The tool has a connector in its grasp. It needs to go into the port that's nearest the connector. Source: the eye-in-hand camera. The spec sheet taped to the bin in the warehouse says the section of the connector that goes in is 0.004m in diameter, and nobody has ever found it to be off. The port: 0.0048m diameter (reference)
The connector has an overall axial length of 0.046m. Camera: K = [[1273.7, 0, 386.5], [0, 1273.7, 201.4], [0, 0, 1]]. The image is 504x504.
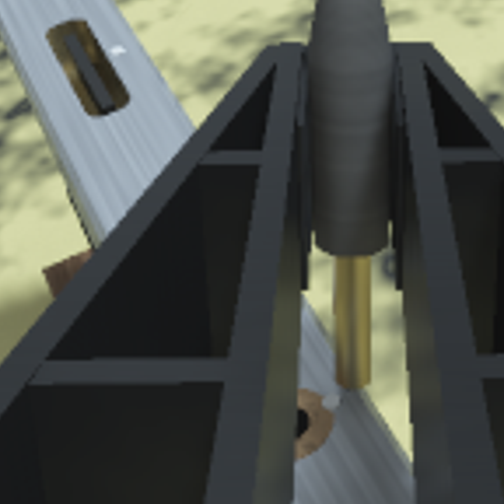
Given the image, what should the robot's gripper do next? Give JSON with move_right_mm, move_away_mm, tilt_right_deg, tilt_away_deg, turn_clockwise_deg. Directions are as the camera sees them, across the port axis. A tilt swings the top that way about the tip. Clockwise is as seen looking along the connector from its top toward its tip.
{"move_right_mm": -8.0, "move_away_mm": -2.3, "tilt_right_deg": -13, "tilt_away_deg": -11, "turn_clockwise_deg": 0}
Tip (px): [353, 382]
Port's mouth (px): [288, 424]
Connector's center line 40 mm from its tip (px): [349, 33]
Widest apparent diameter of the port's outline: 45 px
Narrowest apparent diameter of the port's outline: 34 px
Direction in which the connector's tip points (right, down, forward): [0.00, 0.88, 0.47]
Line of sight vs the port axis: 41°
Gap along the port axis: 0.6 mm
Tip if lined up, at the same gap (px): [287, 421]
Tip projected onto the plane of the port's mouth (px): [354, 386]
